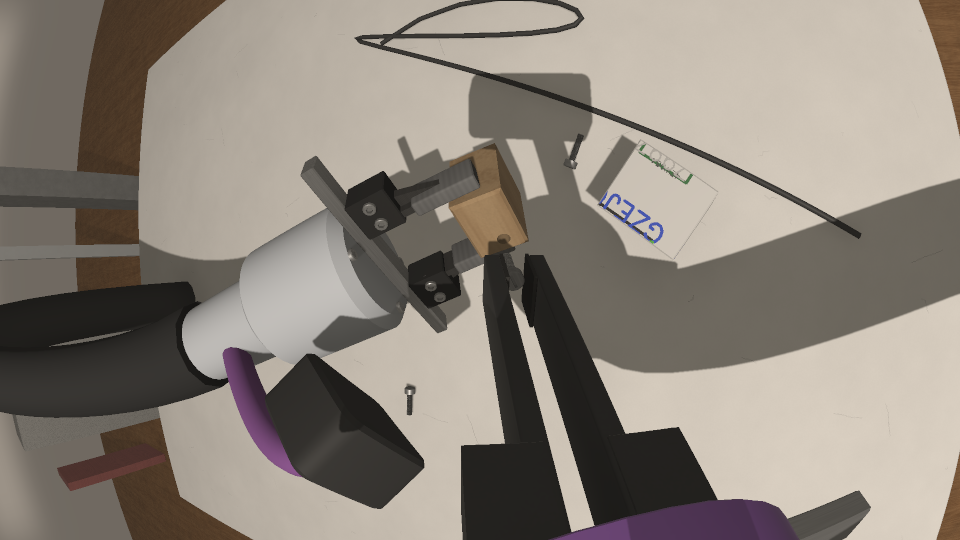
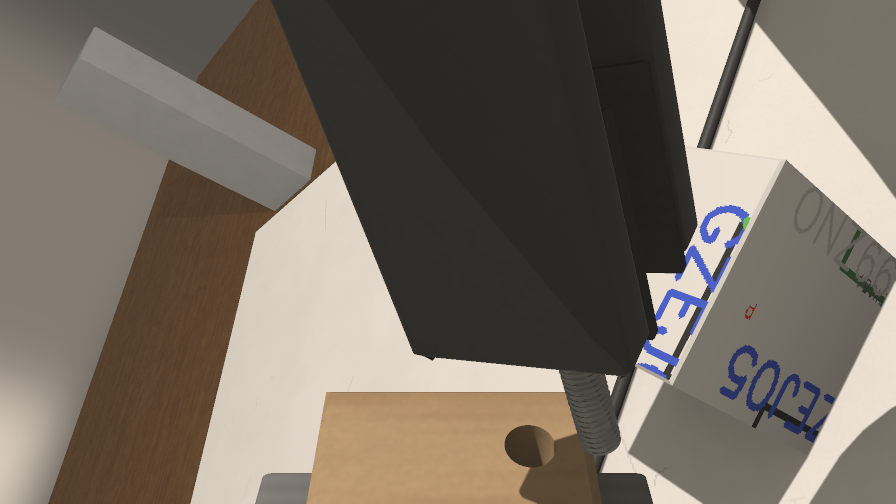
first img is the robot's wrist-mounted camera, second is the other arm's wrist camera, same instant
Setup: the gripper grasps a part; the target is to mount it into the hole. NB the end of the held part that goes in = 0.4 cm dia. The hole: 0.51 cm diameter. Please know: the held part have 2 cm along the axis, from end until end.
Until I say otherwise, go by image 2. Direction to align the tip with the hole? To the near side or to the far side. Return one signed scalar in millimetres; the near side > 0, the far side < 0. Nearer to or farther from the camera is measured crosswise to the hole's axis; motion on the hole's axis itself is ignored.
-0.3
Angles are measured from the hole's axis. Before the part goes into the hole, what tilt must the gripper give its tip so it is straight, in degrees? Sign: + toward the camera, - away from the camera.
-6°
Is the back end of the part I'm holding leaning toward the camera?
No.
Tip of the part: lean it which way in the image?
Left
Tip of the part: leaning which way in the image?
Right
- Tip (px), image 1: (506, 257)
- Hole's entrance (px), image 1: (503, 238)
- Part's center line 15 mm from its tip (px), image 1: (511, 274)
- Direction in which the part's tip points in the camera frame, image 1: [-0.07, -0.44, 0.90]
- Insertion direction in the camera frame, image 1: [-0.04, -0.72, 0.70]
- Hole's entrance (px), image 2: (530, 445)
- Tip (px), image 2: (601, 441)
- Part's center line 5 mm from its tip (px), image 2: (590, 402)
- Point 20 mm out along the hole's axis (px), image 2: (545, 297)
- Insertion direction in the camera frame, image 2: [0.00, 0.78, 0.62]
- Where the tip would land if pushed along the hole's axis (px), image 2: (597, 461)
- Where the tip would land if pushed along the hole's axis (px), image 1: (505, 251)
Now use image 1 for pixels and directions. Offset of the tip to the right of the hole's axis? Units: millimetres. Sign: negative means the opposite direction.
0.2
